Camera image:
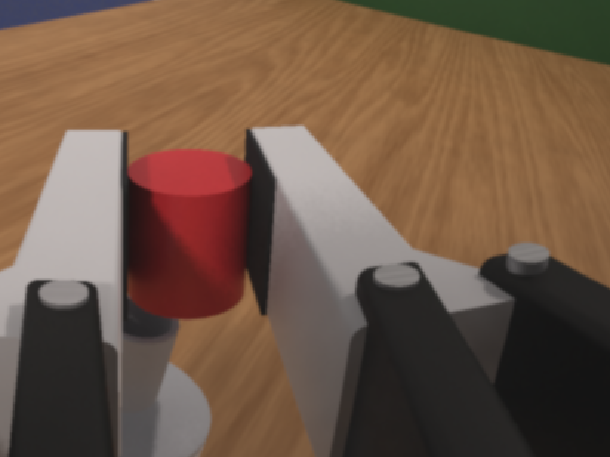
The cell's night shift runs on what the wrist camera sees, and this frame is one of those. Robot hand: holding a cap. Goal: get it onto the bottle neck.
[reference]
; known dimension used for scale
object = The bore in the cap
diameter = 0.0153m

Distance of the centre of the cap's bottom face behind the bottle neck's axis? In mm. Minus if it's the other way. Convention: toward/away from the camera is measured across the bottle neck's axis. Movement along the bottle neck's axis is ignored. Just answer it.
-1
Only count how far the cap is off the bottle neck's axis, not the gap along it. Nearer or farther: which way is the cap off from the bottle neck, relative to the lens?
Nearer
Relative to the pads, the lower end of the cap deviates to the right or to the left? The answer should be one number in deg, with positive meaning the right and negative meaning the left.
0.0
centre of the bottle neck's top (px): (139, 317)
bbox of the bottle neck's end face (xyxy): [98, 294, 179, 342]
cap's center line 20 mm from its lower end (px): (189, 187)
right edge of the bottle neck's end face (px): (179, 327)
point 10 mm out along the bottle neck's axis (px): (151, 274)
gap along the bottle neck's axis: 9 mm
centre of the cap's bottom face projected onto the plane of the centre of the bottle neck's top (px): (174, 328)
